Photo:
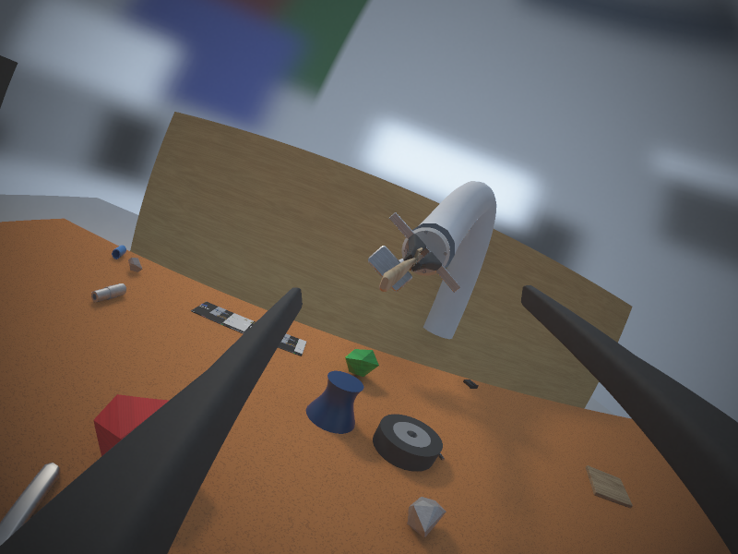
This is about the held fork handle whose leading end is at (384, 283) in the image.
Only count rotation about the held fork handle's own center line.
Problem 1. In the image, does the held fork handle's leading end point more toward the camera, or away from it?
toward

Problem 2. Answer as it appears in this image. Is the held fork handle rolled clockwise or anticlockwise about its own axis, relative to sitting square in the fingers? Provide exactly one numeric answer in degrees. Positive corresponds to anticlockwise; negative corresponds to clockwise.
27

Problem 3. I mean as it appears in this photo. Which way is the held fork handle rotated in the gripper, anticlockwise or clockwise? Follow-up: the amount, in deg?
anticlockwise, 27 degrees

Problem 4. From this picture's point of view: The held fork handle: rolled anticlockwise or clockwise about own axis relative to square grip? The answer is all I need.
anticlockwise
